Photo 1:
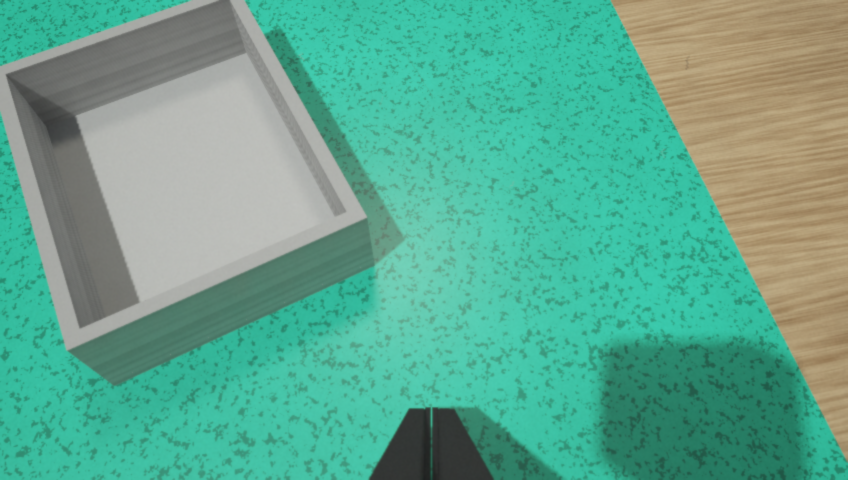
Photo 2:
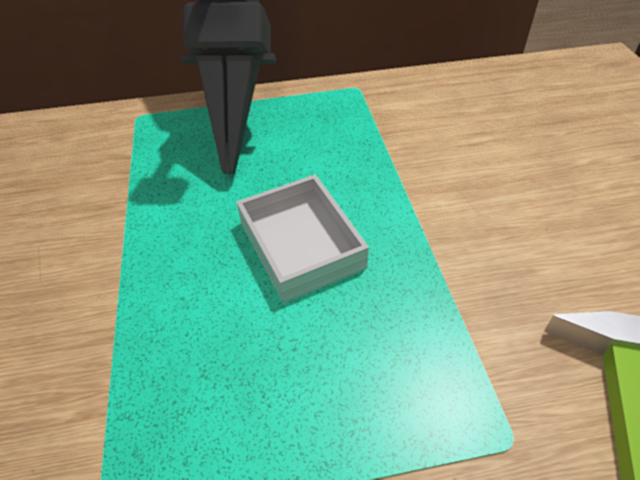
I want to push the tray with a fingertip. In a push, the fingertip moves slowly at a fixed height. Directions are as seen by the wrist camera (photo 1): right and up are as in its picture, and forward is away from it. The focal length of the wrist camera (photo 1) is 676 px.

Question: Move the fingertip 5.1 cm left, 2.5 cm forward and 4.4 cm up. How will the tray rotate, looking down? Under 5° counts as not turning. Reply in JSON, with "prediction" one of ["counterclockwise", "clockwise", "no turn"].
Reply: {"prediction": "no turn"}
